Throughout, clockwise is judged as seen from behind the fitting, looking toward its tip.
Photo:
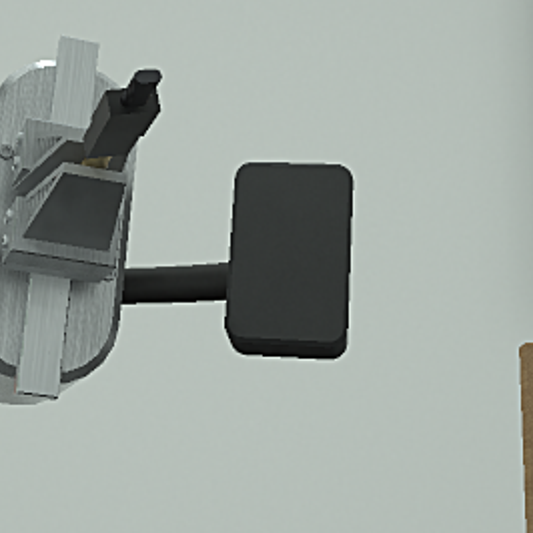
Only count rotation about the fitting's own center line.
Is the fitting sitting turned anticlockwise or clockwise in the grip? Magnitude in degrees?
clockwise, 17°
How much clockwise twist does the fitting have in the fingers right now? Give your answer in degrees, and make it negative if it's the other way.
17
